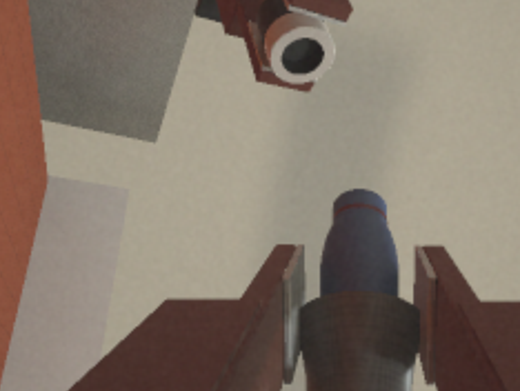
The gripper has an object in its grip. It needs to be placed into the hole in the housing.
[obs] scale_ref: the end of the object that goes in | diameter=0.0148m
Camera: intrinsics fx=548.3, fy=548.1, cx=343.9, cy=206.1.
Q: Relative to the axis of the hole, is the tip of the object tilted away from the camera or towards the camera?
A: Away

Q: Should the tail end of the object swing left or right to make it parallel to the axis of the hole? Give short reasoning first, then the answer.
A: Tip at [359, 205]
30 mm back along its center line: [359, 301]
If it were straight, that would be at [395, 300]
The difference has a component of 34.0 px left
At about 4.13 px/mm, that's 34.0 / 4.13 = 8.2 mm
Its tail end leans asin(8.2 / 30) = 16° that way, so its tip points right
So: Right
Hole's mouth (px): [302, 56]
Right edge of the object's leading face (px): [384, 202]
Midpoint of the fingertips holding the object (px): [359, 288]
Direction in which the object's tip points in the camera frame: [0.02, -0.77, 0.64]
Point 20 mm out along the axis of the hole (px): [317, 94]
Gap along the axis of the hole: 67.6 mm
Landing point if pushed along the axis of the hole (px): [302, 57]
